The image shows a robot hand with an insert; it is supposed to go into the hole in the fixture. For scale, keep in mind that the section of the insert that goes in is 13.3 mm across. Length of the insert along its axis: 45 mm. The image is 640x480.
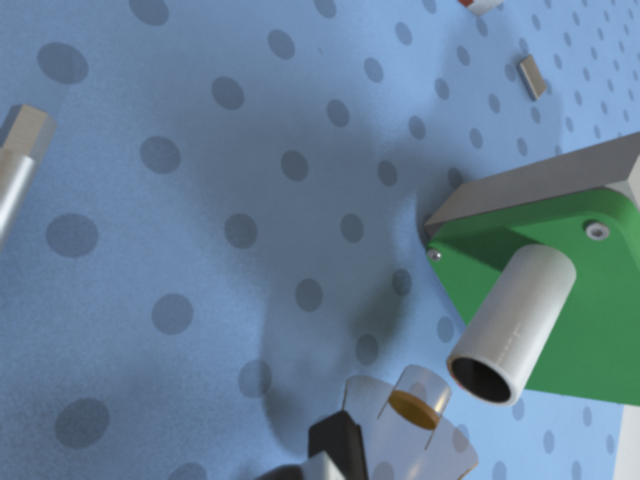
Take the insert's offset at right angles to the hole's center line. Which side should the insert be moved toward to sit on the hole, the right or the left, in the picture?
right

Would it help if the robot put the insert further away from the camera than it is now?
No

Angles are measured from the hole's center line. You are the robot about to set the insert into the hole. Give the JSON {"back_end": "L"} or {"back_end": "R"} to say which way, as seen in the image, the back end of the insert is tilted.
{"back_end": "R"}

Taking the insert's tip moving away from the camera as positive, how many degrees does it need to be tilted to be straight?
5°

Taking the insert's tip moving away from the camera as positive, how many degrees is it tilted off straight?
-5°
